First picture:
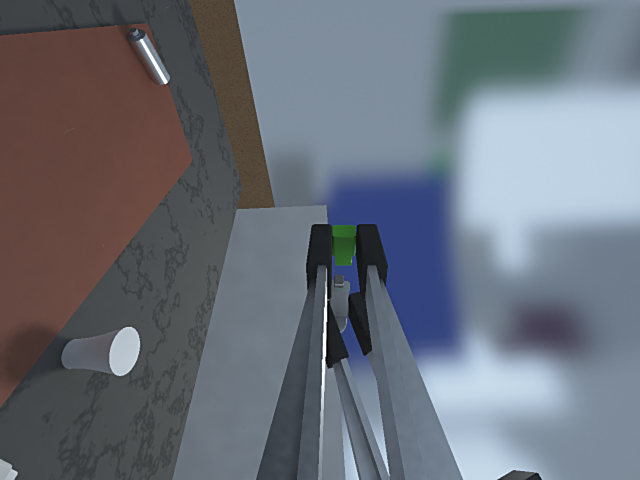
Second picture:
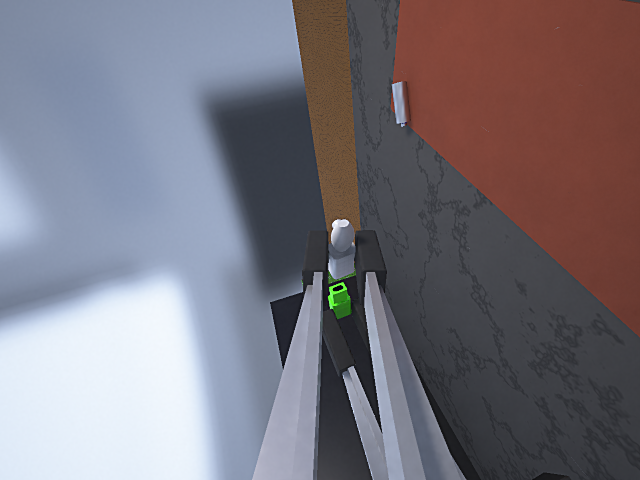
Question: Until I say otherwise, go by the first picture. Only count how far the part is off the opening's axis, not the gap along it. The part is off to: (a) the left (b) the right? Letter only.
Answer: a
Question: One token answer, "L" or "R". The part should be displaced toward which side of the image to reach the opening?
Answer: R
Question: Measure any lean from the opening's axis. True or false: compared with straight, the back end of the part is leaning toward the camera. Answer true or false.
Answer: true
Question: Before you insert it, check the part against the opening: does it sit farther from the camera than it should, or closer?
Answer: Closer
